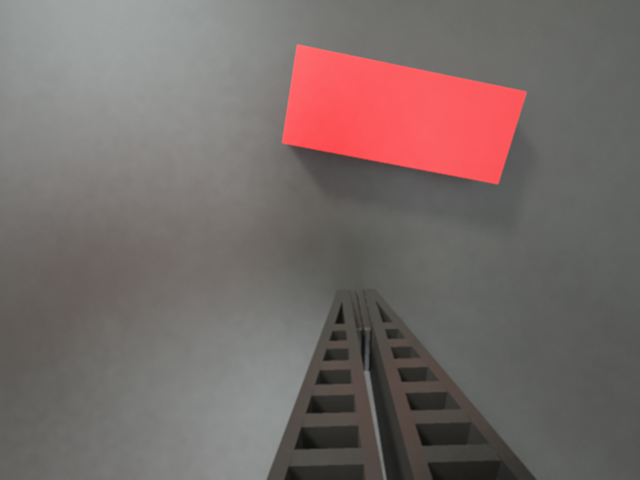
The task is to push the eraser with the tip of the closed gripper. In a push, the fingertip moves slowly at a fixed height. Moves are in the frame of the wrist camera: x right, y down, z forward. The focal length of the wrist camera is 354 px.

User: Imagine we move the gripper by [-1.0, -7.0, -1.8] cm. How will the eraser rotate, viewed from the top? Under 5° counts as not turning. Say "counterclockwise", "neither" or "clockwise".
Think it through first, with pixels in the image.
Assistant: The push goes from [355, 309] to [322, 54].
In the image, it goes mostly up.
The center of mass is at [397, 119].
The push's line passes left of the center of mass.
Pushing up, left of the center of mass, turns it clockwise.
Answer: clockwise

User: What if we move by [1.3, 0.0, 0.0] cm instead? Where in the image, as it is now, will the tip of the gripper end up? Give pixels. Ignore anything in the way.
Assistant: [398, 309]

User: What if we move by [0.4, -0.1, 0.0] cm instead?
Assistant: [369, 306]
